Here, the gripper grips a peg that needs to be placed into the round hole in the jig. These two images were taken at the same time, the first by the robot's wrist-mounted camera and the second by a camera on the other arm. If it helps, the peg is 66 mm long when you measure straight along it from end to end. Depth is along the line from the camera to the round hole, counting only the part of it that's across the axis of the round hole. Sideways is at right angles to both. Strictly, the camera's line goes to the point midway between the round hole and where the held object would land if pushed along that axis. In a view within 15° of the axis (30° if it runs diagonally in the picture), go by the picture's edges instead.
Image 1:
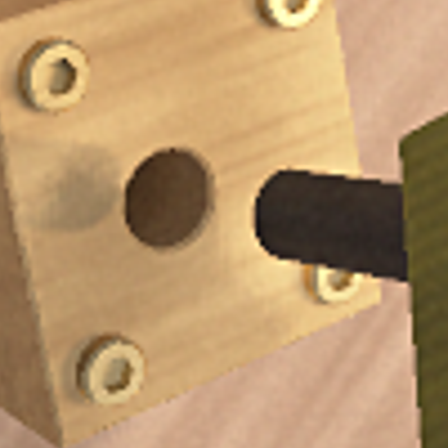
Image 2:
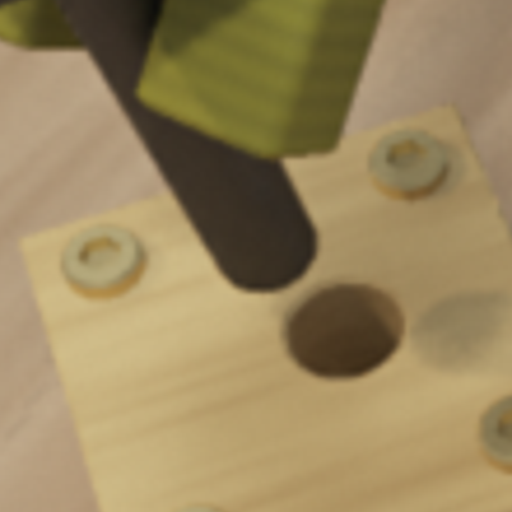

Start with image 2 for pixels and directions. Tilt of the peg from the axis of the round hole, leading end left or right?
Right
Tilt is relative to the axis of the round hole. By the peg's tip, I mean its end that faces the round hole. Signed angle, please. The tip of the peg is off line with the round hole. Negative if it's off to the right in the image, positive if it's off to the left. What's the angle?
-6°
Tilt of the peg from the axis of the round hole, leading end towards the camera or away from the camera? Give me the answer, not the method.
Away
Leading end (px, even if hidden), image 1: (283, 213)
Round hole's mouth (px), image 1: (169, 199)
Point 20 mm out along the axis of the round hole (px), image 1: (300, 255)
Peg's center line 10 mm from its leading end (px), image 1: (364, 226)
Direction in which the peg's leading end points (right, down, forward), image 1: [-0.63, 0.04, 0.78]
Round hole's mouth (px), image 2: (345, 327)
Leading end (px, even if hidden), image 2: (268, 251)
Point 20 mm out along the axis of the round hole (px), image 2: (300, 166)
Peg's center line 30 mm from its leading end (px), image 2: (140, 20)
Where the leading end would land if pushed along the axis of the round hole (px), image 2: (298, 347)
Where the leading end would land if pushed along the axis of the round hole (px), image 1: (204, 181)
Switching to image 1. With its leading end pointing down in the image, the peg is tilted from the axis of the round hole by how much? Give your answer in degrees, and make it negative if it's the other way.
8
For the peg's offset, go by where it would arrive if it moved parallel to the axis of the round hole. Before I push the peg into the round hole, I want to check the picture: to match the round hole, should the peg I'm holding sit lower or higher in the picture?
lower
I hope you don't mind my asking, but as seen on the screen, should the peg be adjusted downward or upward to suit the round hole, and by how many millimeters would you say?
Downward, 2.6 mm
